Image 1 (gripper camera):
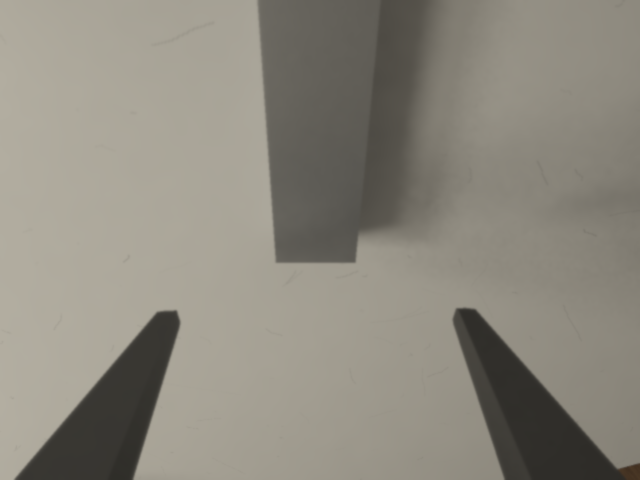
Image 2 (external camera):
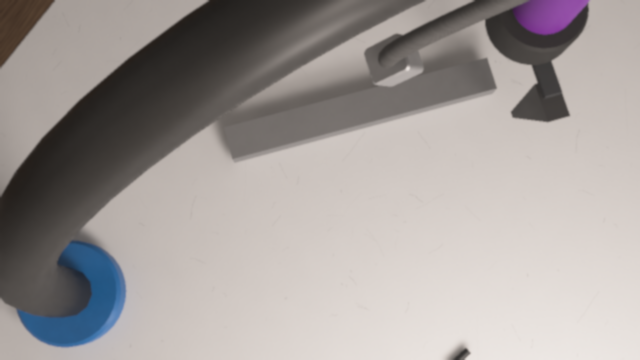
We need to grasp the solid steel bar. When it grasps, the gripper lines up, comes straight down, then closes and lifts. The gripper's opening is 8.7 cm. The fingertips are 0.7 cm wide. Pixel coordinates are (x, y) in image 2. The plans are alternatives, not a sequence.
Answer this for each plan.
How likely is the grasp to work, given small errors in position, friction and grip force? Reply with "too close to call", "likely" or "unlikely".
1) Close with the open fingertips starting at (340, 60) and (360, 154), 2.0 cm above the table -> unlikely
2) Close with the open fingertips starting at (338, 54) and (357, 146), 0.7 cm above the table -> likely
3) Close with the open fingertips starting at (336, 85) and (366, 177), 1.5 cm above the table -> too close to call
